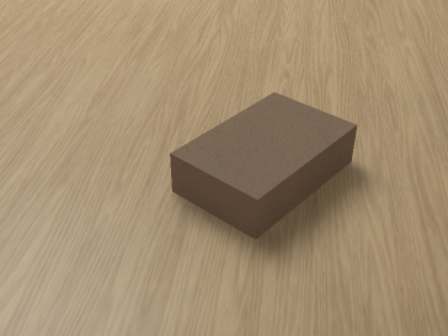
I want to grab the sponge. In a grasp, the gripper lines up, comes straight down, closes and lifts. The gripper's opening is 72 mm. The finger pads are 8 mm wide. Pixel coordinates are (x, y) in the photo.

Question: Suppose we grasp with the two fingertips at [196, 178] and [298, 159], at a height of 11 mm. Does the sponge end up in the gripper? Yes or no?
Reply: No
